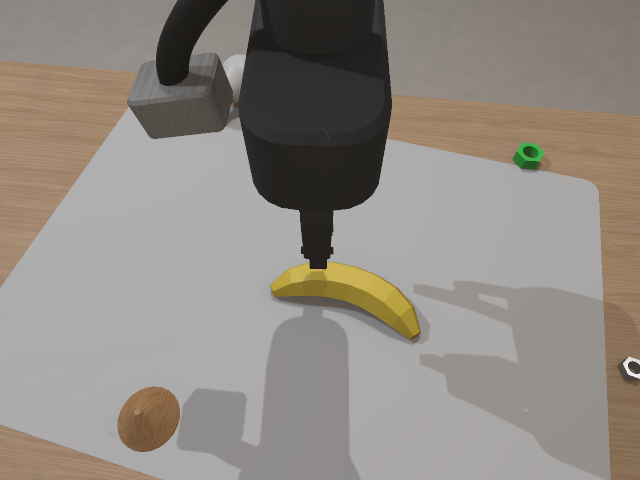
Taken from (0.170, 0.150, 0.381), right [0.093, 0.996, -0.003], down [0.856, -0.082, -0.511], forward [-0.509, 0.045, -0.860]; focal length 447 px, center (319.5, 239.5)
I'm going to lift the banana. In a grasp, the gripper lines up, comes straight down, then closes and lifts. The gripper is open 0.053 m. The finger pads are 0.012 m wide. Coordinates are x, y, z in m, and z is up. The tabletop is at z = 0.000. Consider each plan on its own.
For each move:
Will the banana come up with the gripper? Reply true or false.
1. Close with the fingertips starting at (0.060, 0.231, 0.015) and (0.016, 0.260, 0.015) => false
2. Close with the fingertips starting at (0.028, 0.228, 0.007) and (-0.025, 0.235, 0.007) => false
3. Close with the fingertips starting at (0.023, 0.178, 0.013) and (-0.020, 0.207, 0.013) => true
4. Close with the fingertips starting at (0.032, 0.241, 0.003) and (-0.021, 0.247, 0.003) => false
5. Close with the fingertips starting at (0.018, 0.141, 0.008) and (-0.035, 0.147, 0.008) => true
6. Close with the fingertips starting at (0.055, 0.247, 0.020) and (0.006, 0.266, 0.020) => false
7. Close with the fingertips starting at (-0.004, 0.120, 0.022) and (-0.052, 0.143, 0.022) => false
